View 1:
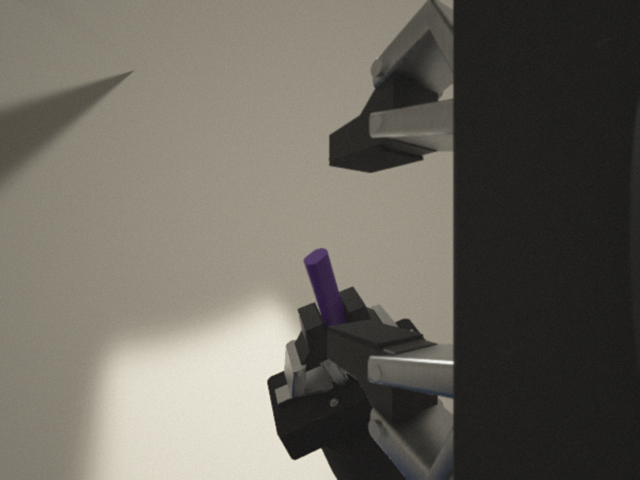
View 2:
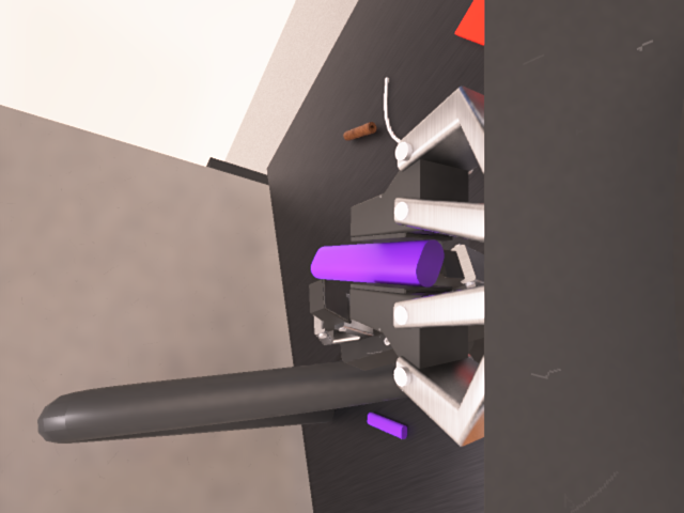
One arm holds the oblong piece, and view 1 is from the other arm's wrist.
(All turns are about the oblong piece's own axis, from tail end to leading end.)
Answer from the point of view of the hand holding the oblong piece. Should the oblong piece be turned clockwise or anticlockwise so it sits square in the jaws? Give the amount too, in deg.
anticlockwise, 27°
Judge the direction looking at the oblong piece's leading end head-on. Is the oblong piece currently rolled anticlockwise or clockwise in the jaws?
anticlockwise
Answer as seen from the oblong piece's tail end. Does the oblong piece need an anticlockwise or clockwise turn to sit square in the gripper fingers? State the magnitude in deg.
anticlockwise, 27°
